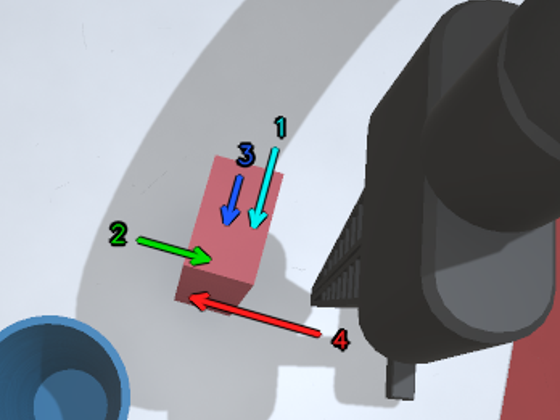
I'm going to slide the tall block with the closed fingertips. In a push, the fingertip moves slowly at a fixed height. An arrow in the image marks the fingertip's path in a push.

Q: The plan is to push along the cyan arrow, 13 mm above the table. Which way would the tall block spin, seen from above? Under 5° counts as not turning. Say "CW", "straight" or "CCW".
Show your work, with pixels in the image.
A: The push goes from (275, 149) to (254, 225).
In the image, it goes mostly down.
The center of mass is at (223, 243). Projected to the push's height, it's at (217, 256).
The push's line passes right of the center of mass.
Pushing down, right of the center of mass, turns it clockwise.
Answer: CW
